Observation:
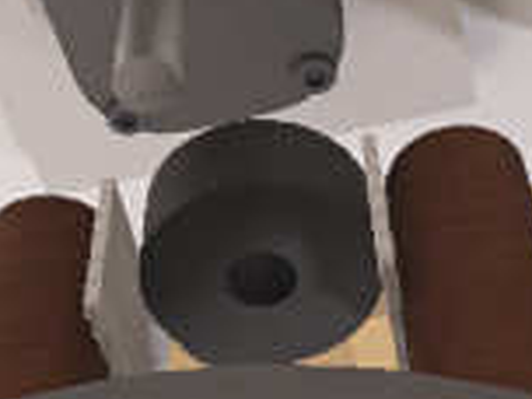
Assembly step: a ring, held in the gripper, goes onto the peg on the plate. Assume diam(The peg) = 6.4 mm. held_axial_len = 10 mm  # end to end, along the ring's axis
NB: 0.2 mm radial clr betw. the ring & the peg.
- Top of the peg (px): [146, 85]
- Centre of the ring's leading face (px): [259, 211]
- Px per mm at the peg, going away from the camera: 8.9
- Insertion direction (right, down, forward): [-0.01, -0.59, 0.81]
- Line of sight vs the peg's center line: 33°
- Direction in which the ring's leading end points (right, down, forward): [-0.01, -0.59, 0.81]
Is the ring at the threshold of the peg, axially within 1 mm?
Yes
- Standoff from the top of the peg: 0 mm
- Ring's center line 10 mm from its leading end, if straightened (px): [261, 278]
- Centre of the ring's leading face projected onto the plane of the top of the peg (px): [259, 210]
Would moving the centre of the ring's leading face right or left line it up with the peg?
Left
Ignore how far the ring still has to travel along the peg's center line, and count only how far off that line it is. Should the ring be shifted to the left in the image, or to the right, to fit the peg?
It should be shifted to the left.
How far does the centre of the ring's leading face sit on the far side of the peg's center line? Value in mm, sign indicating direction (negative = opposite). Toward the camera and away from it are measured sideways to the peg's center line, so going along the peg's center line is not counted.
15
